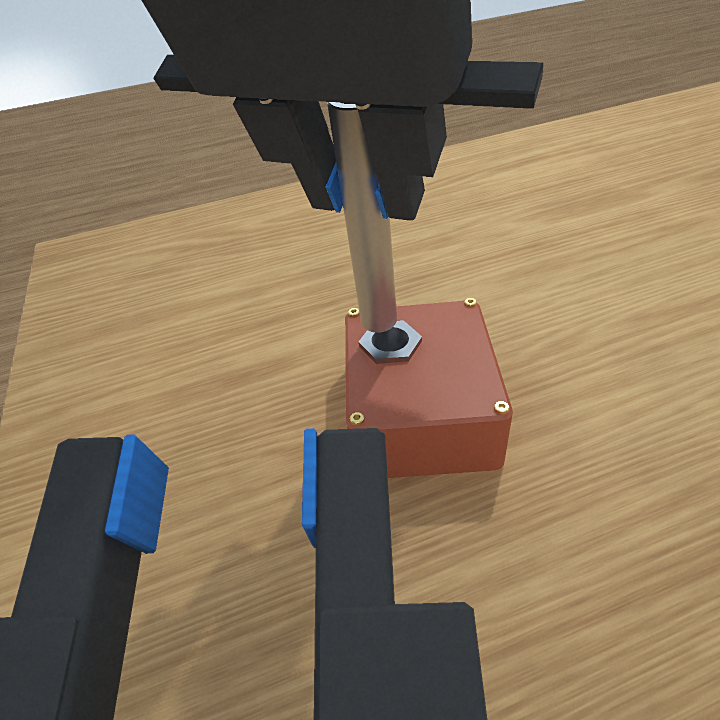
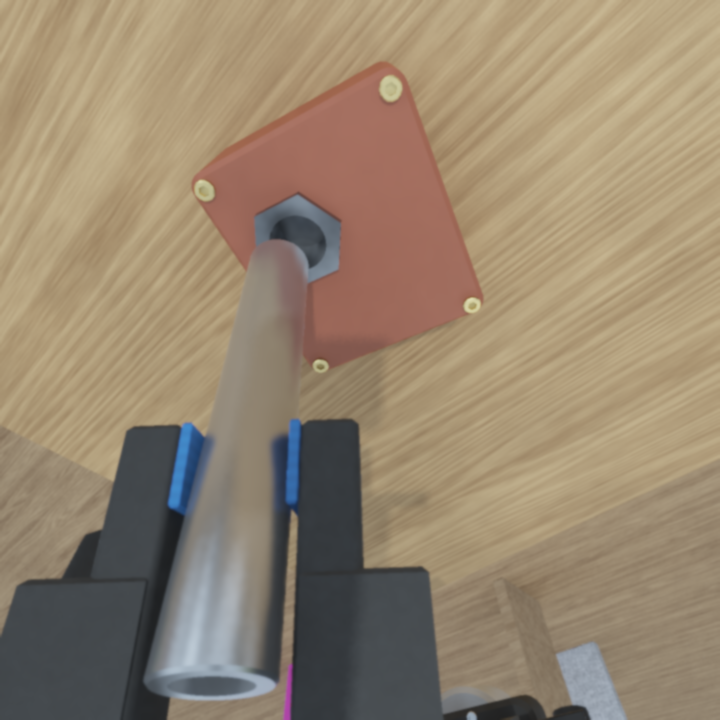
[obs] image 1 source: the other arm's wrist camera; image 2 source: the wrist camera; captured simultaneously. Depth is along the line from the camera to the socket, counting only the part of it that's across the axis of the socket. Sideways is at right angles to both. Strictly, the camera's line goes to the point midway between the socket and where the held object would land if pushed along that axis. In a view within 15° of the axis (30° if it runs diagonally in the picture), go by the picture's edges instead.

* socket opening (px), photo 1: (390, 339)
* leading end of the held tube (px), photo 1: (378, 318)
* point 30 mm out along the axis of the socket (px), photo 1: (387, 294)
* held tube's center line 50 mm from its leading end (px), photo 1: (370, 243)
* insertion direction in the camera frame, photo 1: [0.09, 0.73, 0.68]
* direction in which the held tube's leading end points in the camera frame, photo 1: [0.11, 0.63, 0.77]
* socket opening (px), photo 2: (297, 244)
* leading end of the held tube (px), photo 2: (279, 265)
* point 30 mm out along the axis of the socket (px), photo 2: (287, 281)
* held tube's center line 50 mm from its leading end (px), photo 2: (262, 370)
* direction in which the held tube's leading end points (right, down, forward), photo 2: [-0.05, -0.69, 0.73]
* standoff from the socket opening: 14 mm
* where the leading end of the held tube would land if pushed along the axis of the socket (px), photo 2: (284, 249)
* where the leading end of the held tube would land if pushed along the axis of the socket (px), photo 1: (380, 339)

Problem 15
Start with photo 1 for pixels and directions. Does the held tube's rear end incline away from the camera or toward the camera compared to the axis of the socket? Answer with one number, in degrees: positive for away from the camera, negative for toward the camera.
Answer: -8

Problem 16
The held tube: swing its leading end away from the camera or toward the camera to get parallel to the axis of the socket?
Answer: toward

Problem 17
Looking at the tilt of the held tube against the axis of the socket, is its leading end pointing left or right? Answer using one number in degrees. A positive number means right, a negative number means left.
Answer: 1

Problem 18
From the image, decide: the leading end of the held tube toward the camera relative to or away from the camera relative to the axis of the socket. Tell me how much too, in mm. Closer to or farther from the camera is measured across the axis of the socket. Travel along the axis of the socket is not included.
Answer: 0 mm
